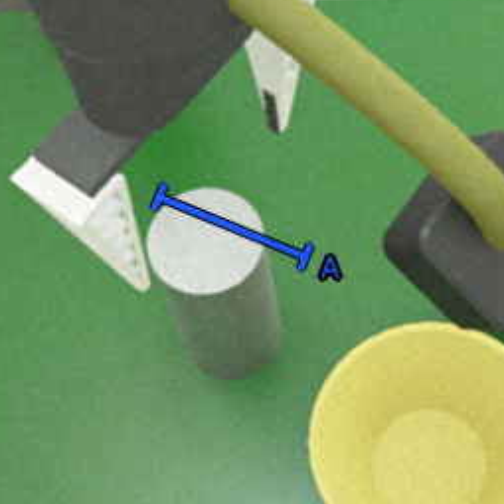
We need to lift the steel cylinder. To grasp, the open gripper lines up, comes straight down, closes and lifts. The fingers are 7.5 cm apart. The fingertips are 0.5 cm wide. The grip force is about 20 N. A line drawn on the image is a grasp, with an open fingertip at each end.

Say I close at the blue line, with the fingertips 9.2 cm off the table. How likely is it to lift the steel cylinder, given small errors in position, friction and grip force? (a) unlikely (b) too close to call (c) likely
a
